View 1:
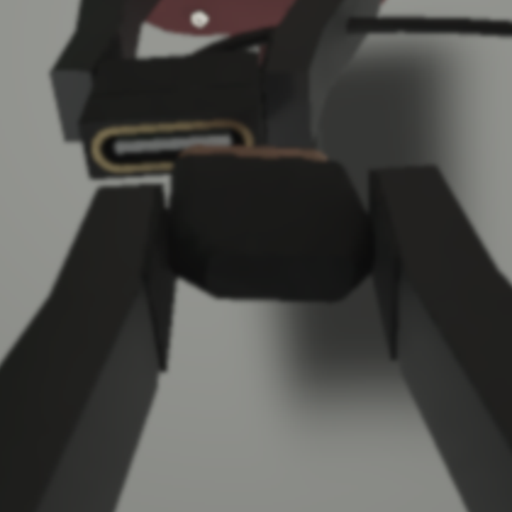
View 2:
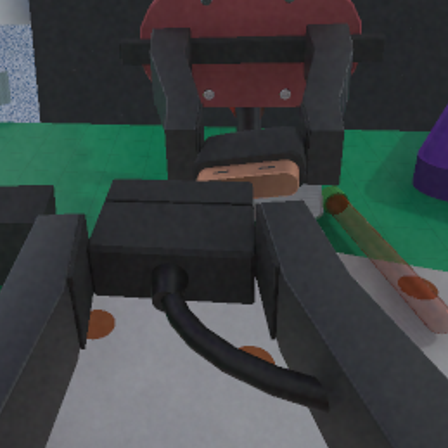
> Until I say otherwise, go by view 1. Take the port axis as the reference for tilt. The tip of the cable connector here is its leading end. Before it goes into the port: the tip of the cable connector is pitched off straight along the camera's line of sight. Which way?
Away from the lens
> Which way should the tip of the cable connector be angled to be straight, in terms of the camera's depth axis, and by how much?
Toward the camera, 9°
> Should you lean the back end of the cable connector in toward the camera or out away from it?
away
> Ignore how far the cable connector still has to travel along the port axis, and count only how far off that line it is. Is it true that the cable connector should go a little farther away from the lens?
Yes
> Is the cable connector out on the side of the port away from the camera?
No
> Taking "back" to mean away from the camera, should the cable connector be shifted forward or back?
back
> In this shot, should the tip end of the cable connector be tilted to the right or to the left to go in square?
It should be tilted to the right.
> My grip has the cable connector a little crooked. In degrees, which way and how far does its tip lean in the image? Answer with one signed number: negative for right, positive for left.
4°
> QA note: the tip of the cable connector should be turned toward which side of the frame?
Right
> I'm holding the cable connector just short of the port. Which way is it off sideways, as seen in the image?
Right.
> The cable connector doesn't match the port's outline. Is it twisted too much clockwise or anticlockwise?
clockwise
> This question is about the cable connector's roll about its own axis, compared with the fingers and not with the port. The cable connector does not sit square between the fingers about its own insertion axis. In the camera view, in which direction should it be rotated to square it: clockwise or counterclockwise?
Counterclockwise
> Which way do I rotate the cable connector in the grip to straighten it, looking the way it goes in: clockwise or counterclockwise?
counterclockwise
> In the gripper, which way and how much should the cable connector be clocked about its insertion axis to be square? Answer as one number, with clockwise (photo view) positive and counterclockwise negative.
-10°
